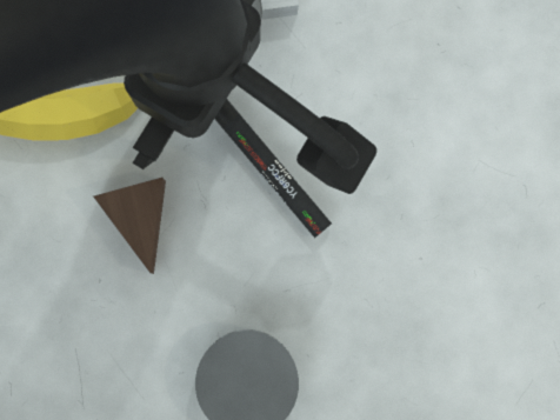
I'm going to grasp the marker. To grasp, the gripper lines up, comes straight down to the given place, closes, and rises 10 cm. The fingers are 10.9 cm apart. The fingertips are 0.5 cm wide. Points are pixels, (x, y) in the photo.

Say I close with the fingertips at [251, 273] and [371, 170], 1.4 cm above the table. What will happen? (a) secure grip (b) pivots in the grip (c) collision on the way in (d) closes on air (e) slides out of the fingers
e
